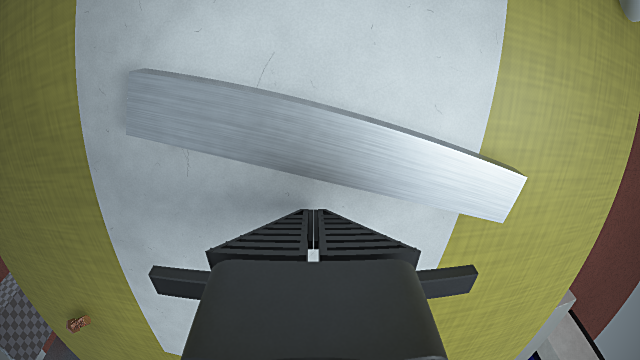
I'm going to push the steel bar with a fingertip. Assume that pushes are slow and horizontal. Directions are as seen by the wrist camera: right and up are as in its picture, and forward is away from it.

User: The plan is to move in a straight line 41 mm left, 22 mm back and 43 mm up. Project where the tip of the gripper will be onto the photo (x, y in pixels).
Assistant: [212, 113]

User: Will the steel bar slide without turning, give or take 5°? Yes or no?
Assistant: No

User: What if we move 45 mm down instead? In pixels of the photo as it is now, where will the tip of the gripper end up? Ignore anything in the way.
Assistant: [313, 302]

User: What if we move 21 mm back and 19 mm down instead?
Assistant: [311, 268]

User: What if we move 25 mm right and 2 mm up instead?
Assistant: [366, 208]
